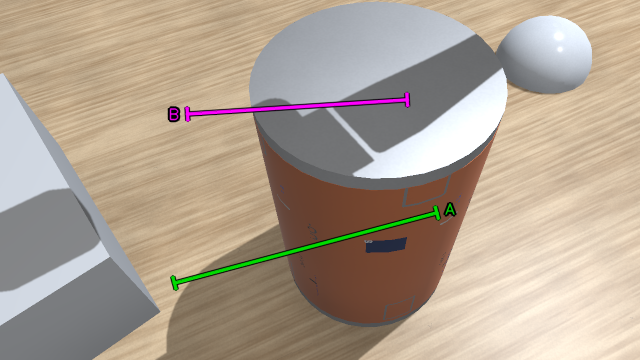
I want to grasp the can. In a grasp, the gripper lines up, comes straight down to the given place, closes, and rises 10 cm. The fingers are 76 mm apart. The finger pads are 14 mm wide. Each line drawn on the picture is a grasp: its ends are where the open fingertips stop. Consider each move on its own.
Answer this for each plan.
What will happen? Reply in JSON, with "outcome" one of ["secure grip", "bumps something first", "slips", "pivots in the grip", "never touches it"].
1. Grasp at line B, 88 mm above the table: {"outcome": "bumps something first"}
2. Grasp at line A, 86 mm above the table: {"outcome": "bumps something first"}
